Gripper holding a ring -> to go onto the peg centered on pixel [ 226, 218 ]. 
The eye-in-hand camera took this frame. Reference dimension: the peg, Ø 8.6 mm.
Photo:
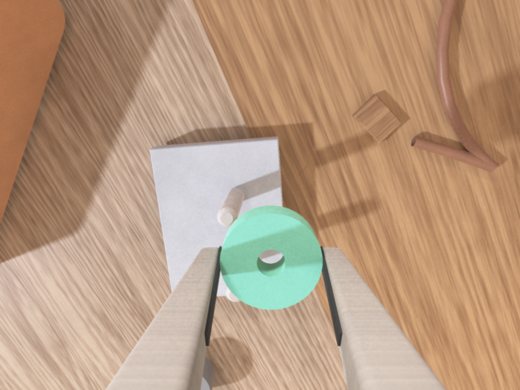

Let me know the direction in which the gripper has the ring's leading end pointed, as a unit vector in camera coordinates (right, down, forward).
[0.00, -0.22, 0.97]
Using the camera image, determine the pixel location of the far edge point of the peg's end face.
[225, 224]
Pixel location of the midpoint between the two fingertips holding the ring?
[270, 252]
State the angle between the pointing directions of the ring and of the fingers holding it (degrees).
16°
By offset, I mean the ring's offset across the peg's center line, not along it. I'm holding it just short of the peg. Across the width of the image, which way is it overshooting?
To the right.
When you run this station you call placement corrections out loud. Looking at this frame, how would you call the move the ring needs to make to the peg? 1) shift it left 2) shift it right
1
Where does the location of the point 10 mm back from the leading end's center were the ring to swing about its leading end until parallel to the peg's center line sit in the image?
[270, 263]
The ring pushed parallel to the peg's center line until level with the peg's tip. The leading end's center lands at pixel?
[271, 224]
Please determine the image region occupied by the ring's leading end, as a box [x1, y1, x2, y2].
[223, 205, 317, 294]
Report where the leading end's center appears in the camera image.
[270, 251]
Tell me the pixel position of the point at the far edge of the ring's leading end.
[261, 293]
